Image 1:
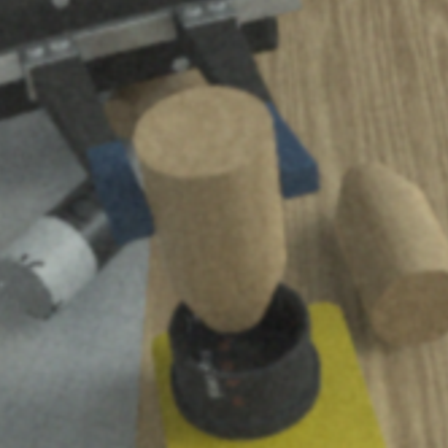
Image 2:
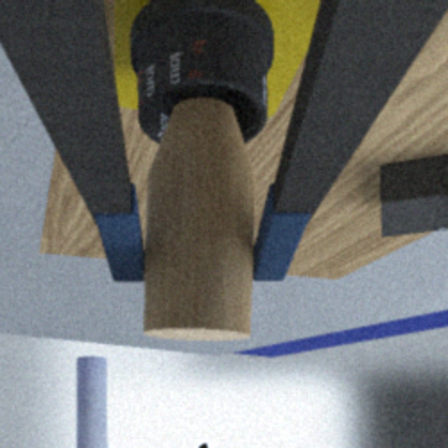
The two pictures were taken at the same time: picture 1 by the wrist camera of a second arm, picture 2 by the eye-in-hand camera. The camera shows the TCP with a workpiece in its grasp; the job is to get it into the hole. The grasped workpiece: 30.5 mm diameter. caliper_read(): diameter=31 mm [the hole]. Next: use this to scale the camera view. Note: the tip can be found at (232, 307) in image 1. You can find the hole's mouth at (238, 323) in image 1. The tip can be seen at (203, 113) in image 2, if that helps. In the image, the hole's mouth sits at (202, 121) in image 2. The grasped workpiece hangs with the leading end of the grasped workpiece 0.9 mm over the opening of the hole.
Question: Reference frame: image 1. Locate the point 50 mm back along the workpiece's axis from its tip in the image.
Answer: (208, 166)

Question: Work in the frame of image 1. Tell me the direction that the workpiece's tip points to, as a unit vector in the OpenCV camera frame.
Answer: [0.05, 0.51, 0.86]

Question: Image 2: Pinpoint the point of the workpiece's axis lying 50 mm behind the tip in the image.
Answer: (198, 295)

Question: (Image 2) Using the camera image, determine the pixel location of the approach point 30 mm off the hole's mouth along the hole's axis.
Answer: (204, 225)

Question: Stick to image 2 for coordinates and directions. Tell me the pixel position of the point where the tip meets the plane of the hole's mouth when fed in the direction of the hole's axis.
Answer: (203, 110)

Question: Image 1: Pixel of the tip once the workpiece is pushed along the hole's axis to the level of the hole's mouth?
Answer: (232, 309)

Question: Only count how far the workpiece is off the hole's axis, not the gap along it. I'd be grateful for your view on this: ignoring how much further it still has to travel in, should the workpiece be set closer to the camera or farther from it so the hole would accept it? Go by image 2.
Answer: farther

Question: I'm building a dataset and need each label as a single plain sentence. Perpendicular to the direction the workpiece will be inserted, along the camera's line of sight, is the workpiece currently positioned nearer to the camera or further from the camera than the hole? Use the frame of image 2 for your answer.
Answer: It is positioned nearer to the camera.

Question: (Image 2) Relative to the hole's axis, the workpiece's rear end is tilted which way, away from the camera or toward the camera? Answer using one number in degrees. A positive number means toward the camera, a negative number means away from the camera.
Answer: -4

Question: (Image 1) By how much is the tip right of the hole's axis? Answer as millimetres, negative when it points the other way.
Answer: -1
